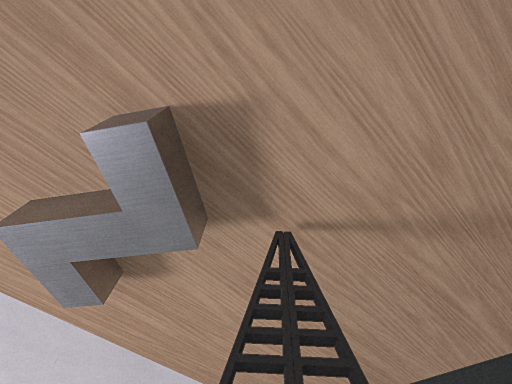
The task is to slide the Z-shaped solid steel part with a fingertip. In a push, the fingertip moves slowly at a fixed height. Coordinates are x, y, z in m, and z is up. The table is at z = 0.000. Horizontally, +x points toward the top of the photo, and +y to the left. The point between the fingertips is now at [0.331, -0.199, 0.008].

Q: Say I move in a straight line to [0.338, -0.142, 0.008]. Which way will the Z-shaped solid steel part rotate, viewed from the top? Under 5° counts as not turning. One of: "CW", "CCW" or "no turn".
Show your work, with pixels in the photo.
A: The push goes from [283, 235] to [175, 222].
In the photo, it goes mostly left.
The center of mass is at [108, 222]. Projected to the push's height, it's at [112, 218].
The push's line passes through the center of mass.
Pushing left, through the center of mass, slides it with almost no turn.
Answer: no turn

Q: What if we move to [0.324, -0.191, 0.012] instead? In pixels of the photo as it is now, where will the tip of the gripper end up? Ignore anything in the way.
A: [268, 250]

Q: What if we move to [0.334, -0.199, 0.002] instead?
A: [282, 224]

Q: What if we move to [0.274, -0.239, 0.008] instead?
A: [340, 305]

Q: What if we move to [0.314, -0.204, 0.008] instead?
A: [290, 259]
